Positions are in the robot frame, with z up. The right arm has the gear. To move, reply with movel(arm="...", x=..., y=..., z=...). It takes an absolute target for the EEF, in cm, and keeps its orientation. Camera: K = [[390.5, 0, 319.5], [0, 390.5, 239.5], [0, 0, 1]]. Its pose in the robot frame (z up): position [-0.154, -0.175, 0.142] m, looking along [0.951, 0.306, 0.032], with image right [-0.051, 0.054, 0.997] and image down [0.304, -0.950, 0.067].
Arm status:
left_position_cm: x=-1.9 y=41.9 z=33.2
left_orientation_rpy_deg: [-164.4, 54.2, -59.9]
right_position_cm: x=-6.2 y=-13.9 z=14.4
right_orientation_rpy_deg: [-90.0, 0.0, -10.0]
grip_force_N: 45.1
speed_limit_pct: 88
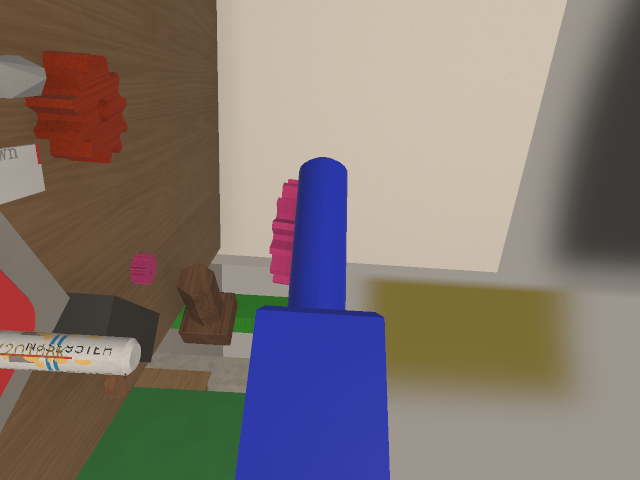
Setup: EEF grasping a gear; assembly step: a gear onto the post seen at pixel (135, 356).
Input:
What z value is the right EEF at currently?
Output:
14.4

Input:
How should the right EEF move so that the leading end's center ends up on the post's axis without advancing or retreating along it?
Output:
movel(arm="right", x=-6.8, y=-17.0, z=14.4)
